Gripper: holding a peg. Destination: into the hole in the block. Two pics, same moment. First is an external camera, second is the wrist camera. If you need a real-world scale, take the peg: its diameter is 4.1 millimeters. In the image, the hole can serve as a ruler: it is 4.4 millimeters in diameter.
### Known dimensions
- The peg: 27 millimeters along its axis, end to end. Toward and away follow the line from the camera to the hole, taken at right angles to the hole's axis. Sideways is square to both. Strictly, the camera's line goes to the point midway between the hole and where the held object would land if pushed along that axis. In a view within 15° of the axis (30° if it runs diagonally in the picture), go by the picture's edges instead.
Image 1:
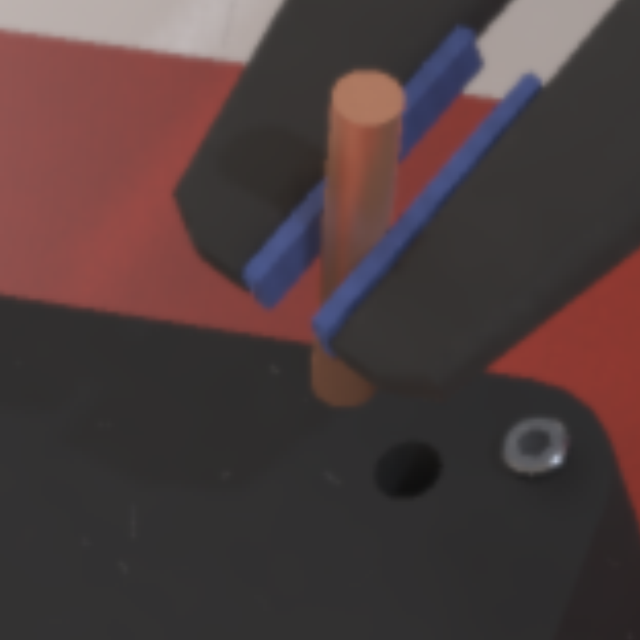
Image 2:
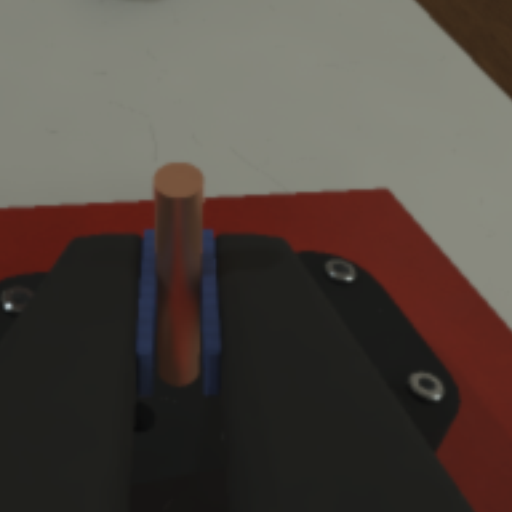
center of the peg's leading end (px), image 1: (344, 380)
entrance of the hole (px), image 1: (407, 470)
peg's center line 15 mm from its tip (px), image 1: (357, 228)
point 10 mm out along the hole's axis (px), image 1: (369, 378)
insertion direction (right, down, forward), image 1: [0.12, 0.63, 0.76]
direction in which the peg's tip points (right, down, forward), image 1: [-0.17, 0.65, 0.74]
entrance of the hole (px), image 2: (135, 416)
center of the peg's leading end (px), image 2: (178, 368)
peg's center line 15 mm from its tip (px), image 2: (178, 273)
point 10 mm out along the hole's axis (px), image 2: (154, 347)
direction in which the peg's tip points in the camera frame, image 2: [0.00, 0.69, 0.73]
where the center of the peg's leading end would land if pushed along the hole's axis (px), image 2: (162, 420)
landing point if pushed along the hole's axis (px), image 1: (374, 449)
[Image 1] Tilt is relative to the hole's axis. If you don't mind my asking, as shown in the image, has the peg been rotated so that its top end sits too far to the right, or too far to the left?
Its top end sits 16° too far to the right.
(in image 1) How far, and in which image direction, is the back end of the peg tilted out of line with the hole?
16° to the right
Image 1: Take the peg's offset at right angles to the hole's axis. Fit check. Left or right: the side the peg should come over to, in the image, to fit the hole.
Right
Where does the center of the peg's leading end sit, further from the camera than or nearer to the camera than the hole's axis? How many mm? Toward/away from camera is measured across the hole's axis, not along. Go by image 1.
3 mm further
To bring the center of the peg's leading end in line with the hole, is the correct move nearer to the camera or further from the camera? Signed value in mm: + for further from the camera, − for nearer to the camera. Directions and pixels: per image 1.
-3
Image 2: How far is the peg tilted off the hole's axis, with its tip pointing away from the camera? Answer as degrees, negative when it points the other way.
14
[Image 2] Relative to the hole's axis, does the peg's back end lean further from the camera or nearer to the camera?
nearer
